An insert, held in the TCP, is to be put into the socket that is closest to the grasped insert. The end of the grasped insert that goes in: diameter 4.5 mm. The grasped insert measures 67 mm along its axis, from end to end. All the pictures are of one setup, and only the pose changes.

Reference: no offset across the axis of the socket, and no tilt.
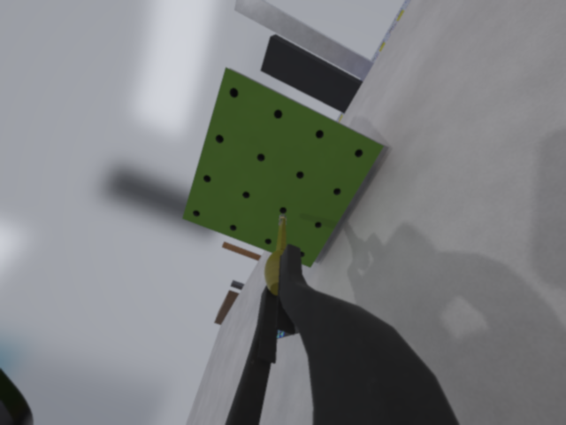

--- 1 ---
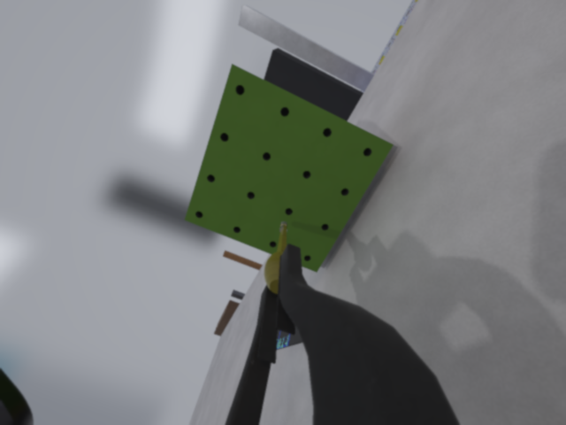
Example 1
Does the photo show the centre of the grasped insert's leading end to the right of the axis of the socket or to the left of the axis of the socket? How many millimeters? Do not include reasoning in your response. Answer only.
Left, 3 mm
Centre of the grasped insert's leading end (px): x=283, y=224
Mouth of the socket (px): x=288, y=211
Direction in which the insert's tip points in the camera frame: [0.03, -0.32, 0.95]

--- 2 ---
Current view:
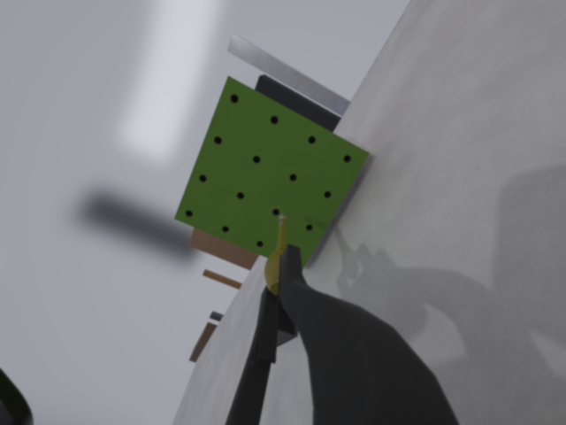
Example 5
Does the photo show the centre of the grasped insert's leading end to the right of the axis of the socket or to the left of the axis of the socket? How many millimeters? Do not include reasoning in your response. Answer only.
Right, 4 mm
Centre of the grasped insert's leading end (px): x=282, y=216
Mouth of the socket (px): x=275, y=212
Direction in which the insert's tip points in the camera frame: [0.02, -0.41, 0.91]

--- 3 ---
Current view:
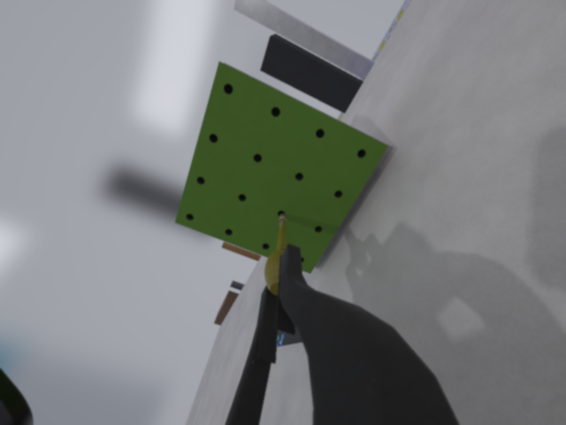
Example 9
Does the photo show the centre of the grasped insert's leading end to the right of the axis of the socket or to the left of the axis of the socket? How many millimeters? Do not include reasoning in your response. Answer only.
Right, 1 mm
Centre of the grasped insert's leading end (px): x=282, y=216
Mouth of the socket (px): x=281, y=214
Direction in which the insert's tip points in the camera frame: [0.02, -0.41, 0.91]
